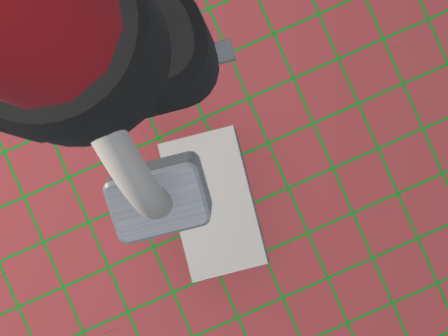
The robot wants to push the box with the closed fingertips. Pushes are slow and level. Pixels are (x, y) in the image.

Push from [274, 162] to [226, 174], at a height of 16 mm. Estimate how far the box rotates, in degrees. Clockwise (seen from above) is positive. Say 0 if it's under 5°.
-16
